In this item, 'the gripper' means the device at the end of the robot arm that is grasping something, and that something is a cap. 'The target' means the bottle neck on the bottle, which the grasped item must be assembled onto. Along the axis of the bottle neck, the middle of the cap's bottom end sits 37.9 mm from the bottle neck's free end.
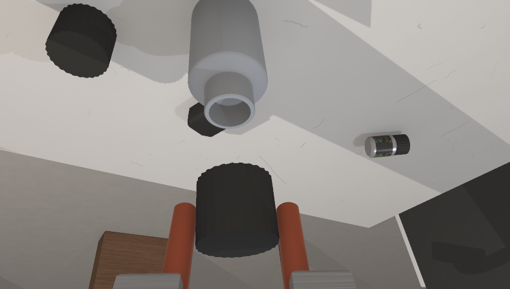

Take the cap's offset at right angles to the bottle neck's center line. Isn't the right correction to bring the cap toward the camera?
Yes

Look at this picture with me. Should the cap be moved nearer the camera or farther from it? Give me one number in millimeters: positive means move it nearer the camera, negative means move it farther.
+2.8 mm

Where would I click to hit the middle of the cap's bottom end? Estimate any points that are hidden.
[234, 182]

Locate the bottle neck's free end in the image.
[229, 113]

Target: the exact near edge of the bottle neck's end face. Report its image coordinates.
[228, 95]

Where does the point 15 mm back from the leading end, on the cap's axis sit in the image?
[236, 215]

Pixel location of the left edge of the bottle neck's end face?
[205, 114]

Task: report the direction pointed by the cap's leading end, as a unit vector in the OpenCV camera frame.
[-0.09, -0.82, 0.57]

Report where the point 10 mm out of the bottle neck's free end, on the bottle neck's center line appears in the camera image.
[230, 128]

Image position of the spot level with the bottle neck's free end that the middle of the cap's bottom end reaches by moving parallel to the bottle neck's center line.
[231, 116]
